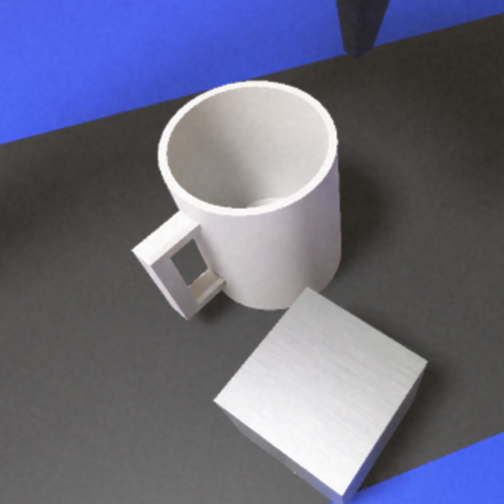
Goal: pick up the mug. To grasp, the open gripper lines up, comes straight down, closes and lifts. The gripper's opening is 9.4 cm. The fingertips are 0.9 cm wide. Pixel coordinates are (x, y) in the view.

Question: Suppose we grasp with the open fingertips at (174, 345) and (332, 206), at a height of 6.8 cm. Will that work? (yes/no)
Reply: no
